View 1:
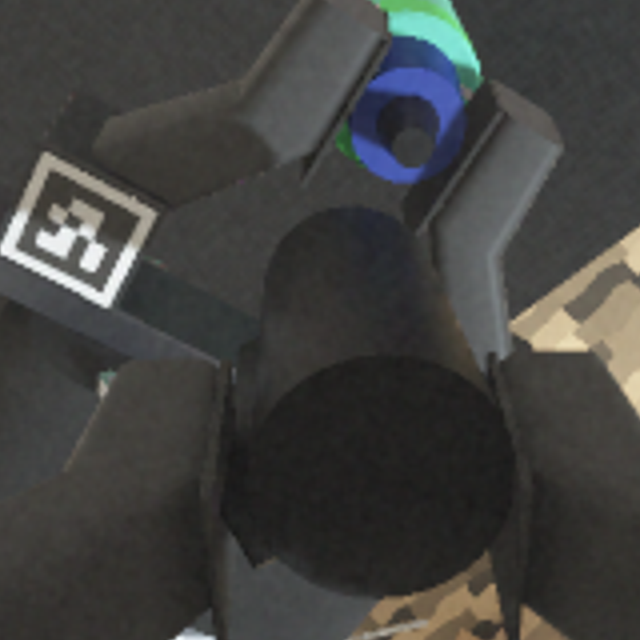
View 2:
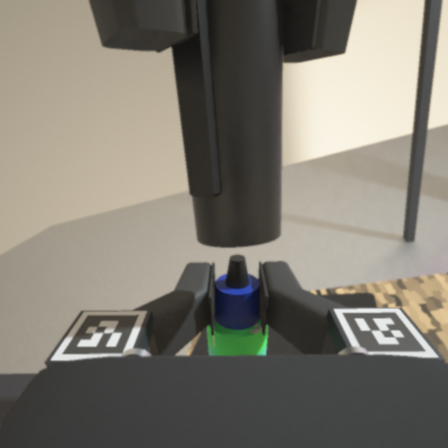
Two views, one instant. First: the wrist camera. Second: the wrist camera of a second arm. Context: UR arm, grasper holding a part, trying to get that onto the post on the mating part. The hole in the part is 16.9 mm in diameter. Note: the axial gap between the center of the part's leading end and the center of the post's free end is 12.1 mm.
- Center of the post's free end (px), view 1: [412, 148]
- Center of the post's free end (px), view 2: [237, 257]
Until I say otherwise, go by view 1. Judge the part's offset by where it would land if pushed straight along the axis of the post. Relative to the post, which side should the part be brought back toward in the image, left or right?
Right
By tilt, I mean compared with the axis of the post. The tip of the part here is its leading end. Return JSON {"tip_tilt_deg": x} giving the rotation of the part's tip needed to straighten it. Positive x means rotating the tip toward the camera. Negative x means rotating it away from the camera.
{"tip_tilt_deg": 8}
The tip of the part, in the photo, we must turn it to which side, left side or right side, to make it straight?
right
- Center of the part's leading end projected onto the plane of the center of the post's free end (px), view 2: [238, 282]
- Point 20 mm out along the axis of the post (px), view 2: [237, 187]
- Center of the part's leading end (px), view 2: [238, 236]
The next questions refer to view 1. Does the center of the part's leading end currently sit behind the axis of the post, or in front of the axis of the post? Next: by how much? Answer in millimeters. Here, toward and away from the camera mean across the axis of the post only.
Behind, 11.2 mm
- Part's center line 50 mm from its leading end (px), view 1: [381, 482]
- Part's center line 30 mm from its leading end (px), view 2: [229, 75]
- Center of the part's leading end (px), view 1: [349, 291]
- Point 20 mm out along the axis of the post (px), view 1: [426, 210]
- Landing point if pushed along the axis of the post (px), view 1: [347, 250]
